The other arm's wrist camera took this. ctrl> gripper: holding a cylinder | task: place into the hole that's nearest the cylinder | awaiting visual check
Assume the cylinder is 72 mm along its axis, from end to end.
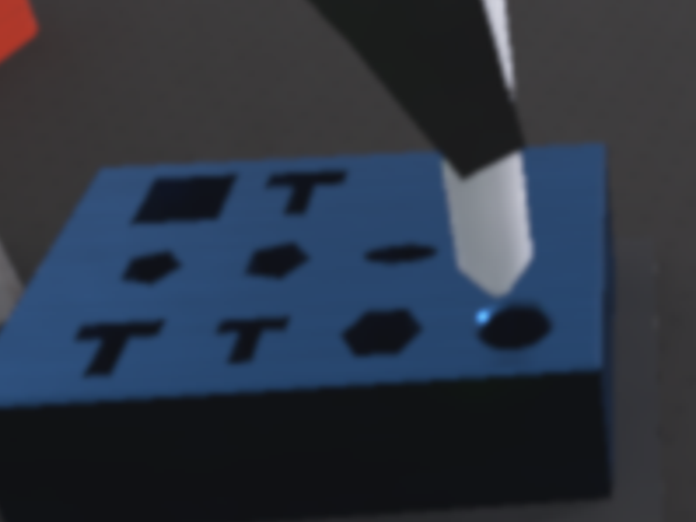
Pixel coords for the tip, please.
x=498, y=288
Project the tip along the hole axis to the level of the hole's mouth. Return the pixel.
x=503, y=326
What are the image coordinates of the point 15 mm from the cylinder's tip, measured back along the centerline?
x=491, y=233
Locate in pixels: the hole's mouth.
x=514, y=324
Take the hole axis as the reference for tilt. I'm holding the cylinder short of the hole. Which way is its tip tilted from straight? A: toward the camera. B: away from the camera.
B
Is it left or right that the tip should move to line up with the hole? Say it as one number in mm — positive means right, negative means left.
+2.3
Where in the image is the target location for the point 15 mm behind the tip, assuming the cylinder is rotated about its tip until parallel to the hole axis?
x=490, y=231
